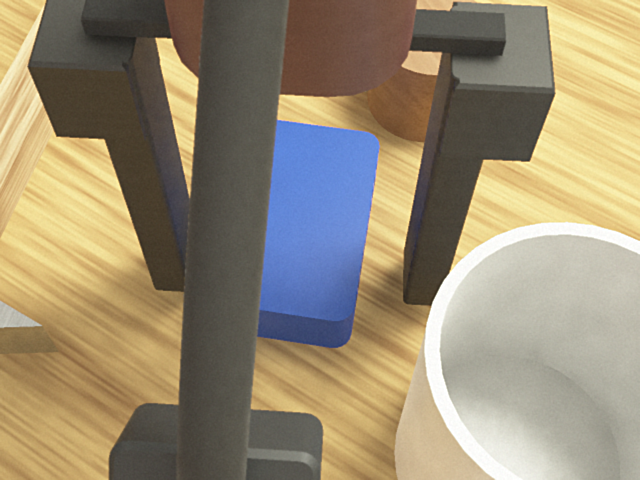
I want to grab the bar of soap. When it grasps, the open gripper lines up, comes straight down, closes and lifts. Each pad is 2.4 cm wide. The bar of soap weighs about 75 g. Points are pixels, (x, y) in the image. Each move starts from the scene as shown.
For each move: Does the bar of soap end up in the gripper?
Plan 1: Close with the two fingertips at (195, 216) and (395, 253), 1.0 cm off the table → Yes
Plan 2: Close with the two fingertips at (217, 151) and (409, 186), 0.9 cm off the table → Yes
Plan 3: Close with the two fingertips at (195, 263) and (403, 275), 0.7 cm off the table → Yes
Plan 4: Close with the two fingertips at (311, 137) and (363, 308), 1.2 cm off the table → No
